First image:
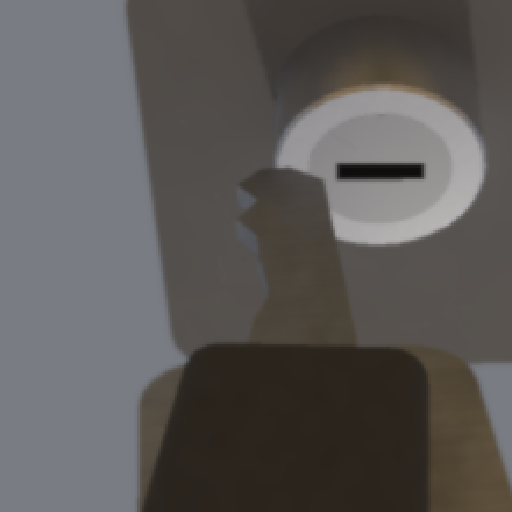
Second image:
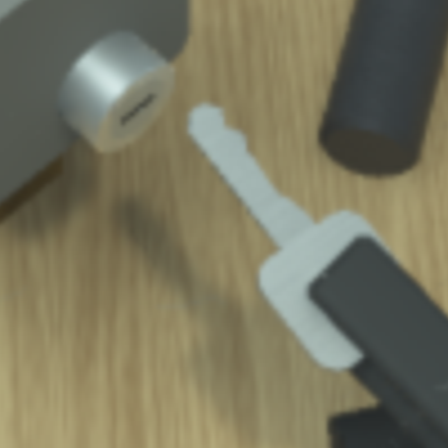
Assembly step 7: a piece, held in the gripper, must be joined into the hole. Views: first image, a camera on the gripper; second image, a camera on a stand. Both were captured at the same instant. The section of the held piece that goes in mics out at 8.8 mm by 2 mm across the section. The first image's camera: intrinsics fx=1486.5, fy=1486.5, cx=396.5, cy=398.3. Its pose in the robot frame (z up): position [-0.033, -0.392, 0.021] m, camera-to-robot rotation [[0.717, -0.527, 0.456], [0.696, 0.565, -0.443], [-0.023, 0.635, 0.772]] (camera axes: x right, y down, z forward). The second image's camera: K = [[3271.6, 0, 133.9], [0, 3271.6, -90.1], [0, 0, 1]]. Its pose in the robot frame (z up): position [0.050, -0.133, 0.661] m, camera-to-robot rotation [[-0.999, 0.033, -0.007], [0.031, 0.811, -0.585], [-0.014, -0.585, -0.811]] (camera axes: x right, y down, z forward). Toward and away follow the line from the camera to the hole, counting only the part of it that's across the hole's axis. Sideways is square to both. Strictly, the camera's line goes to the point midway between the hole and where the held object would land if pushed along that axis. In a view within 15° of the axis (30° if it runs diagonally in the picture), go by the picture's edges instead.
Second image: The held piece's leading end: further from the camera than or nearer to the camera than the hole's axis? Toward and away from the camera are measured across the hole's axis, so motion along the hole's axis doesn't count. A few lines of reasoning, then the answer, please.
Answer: The second image: tip at (196, 109), hole at (136, 109)
The first image: tip at (276, 177), hole at (380, 171)
Let g be the gap along the axis, d the offset away from the second image's camera, and s the offset downward in the second image
s ≈ -7.6 mm
In the second image it looks 8.7 mm out along the axis: 0.92 g + 0.39 d = 8.7
In the first image it looks 0.1 mm out along the axis: 0.67 g - 0.7 d - 0.26 s = 0.1
Solving: g = 5.9 mm, d = 8.3 mm
So: Further
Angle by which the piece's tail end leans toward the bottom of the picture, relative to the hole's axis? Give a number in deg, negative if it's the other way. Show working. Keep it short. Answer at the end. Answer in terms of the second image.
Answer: Tip at (196, 109)
30 mm back along its center line: (290, 229)
If it were straight, that would be at (305, 204)
The difference has a component of 28.4 px toward the bottom of the picture
At about 5.19 px/mm, that's 28.4 / 5.19 = 5.5 mm
Its tail end leans asin(5.5 / 30) = 11° that way, so its tip points toward the top of the picture
So: 11
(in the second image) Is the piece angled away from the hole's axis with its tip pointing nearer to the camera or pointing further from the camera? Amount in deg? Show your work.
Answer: If it were straight, the piece would be seen about 68° from end-on
It's seen about 79° from end-on
Its tail end leans 79 - 68 = 11° further from the camera, so its tip points nearer to the camera
So: Nearer, 11 degrees
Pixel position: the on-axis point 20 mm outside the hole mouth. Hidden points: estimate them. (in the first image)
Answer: (387, 315)
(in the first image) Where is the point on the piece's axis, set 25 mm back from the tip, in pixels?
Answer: (297, 317)
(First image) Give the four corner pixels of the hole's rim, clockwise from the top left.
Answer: (335, 162), (425, 162), (424, 179), (335, 180)
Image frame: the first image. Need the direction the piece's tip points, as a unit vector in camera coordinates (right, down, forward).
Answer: [-0.14, -0.59, 0.80]
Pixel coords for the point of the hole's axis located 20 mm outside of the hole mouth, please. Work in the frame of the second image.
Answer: (208, 173)
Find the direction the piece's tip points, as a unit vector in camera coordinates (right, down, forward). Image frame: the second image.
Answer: [-0.60, -0.76, 0.25]
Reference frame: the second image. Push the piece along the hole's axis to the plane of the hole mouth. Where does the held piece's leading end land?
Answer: (175, 91)
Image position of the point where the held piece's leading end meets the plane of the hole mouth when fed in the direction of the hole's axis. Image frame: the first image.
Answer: (276, 136)
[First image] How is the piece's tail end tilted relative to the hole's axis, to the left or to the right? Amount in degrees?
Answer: Right, 5 degrees
